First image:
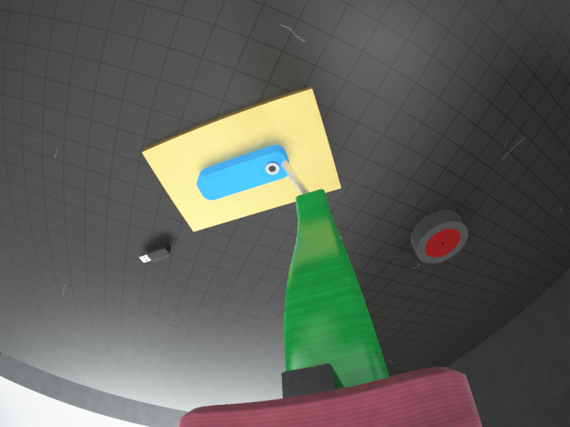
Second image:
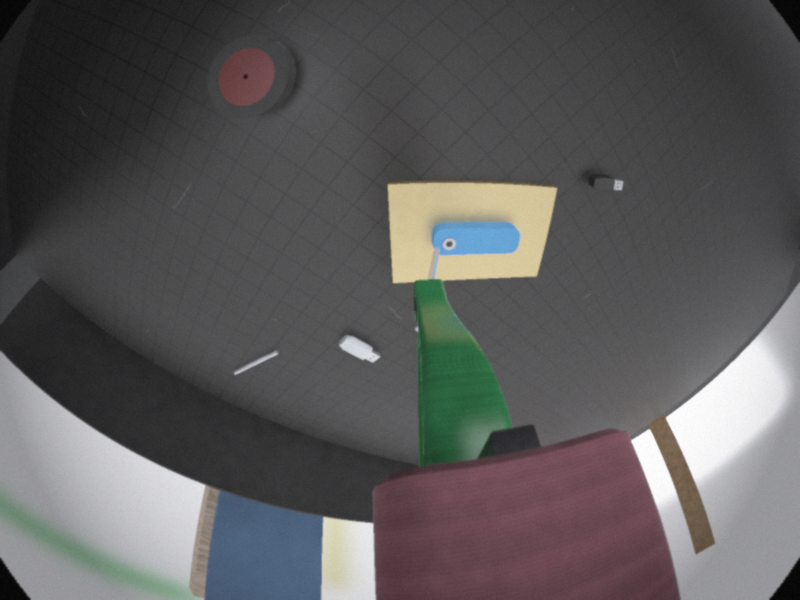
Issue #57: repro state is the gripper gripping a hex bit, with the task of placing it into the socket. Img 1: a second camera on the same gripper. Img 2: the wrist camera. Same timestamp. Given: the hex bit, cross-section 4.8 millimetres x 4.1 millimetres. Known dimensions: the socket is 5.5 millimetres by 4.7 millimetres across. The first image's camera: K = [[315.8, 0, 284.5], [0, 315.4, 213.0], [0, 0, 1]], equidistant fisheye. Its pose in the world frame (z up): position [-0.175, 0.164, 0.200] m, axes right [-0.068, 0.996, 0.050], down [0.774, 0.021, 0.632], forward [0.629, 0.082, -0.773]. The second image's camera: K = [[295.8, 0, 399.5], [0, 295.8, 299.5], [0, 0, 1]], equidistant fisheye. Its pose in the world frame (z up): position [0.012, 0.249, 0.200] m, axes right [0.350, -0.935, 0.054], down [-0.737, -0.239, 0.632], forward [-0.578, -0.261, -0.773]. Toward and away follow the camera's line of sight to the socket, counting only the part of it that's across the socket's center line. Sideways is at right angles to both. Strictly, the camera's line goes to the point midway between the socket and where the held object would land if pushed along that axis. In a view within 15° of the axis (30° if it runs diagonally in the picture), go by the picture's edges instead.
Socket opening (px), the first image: [272, 168]
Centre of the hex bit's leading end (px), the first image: [284, 163]
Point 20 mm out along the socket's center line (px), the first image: [272, 185]
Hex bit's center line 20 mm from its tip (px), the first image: [294, 177]
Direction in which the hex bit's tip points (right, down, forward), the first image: [-0.30, -0.56, 0.78]
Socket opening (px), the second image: [449, 244]
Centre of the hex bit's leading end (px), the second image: [437, 249]
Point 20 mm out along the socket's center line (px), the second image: [455, 258]
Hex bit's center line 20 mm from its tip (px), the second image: [433, 264]
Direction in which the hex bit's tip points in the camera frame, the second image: [0.20, -0.61, 0.77]
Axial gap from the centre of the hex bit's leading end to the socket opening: 0.2 cm
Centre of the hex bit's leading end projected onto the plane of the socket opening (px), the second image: [436, 247]
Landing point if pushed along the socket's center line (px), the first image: [284, 161]
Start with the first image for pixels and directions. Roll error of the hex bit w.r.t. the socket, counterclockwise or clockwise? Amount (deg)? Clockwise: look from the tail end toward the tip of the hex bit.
Hard to tell from this view: somewhere between 8.0 degrees clockwise and 31.0 degrees counterclockwise. I'd look again from closer, or from another side.
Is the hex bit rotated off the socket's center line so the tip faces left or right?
Left
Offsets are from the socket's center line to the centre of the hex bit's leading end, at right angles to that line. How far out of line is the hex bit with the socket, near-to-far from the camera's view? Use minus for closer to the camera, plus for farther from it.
-5 mm
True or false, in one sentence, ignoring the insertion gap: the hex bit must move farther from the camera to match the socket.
True, it must move farther from the camera.
